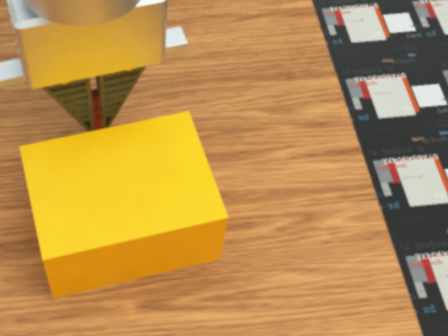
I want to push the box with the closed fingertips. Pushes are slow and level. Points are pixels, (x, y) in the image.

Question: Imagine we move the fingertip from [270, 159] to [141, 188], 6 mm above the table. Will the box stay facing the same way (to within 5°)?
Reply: No
